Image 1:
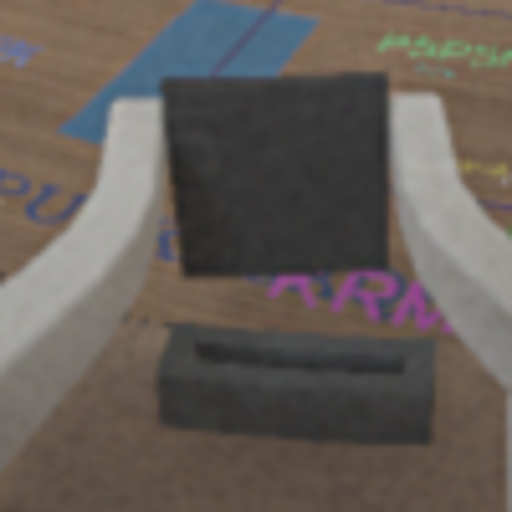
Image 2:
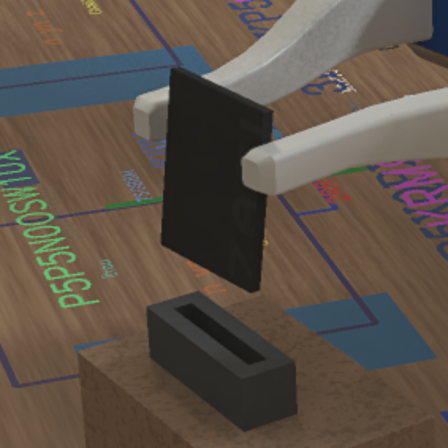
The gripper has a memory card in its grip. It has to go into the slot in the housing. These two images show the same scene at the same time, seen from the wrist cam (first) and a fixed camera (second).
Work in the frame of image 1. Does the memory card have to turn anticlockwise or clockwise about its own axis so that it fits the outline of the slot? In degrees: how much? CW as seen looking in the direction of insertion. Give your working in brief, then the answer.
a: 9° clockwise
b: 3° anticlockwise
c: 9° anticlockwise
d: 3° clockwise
Across its bottom, its midline runs from (182, 273) to (388, 266)
Matched to the slot, that would run from (183, 263) to (388, 276)
So it's rolled about 9° anticlockwise
Final answer: a
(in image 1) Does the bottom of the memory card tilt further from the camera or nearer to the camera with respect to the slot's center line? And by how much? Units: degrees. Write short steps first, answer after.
If it were straight, the memory card would be seen about 49° from end-on
It's seen about 42° from end-on
Its rear end leans 49 - 42 = 7° nearer to the camera, so its bottom points further from the camera
Final answer: 7° further
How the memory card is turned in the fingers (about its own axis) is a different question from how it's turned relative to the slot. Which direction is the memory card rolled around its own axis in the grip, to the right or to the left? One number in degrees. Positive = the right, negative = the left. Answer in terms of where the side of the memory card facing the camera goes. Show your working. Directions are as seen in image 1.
Across its bottom, its midline runs from (182, 273) to (388, 266)
Square in the fingers, that would run from (182, 273) to (388, 266)
So it's rolled about 0°
Final answer: 0
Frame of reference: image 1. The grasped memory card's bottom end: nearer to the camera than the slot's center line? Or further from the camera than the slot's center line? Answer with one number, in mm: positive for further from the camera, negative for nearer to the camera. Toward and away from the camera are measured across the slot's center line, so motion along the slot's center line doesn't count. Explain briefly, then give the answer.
Image 1: bottom at (285, 271), slot at (298, 359)
Image 2: bottom at (209, 268), slot at (219, 333)
Let g be the gap along the axis, d the offset away from image 1's camera, and s the offset to the right in image 1
s ≈ -1.2 mm
In image 1 it looks 11.4 mm out along the axis: 0.72 g + 0.7 d = 11.4
In image 2 it looks 11.1 mm out along the axis: 0.88 g - 0.28 d + 0.37 s = 11.1
Solving: g = 13.8 mm, d = 2.1 mm
Final answer: +2.1
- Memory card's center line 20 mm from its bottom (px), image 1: (278, 158)
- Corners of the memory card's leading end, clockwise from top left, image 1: (182, 267), (388, 260), (389, 272), (181, 279)
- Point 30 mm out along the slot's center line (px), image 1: (294, 180)
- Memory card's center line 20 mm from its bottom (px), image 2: (216, 157)
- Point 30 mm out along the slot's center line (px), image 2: (210, 174)
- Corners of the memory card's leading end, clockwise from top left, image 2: (160, 245), (170, 243), (260, 291), (250, 294)
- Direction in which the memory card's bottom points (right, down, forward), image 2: [-0.13, 0.90, 0.41]
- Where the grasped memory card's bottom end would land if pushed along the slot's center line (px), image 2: (213, 339)
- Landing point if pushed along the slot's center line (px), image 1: (287, 348)
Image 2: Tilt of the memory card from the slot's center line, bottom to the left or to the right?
Left
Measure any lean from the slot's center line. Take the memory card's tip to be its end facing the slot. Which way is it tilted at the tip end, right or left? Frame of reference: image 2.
left
